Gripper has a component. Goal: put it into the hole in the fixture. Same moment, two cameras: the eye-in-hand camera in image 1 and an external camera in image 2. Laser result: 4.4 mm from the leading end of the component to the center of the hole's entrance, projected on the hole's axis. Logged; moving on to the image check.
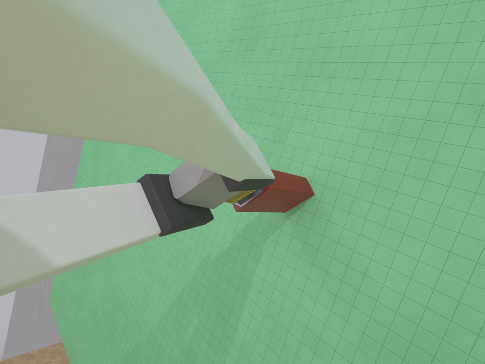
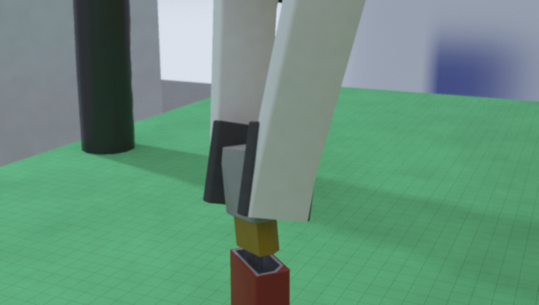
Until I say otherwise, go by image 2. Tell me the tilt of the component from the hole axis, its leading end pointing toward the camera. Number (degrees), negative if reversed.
10

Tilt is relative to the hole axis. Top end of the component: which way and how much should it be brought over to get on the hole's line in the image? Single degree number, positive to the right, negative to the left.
5°

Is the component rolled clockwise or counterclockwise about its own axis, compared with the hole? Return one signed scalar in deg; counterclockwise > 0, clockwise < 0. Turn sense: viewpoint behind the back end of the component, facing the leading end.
1
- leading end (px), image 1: (242, 189)
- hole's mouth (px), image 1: (247, 189)
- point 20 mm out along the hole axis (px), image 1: (221, 186)
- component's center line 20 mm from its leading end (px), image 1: (219, 181)
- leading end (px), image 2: (259, 249)
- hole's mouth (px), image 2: (258, 259)
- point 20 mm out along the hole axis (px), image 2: (258, 209)
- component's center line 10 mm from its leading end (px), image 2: (256, 222)
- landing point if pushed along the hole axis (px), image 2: (259, 259)
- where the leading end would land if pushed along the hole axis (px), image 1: (247, 190)

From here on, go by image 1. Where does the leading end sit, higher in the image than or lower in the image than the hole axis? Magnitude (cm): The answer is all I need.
0.0 cm

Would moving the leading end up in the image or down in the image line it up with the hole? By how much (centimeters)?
0.0 cm
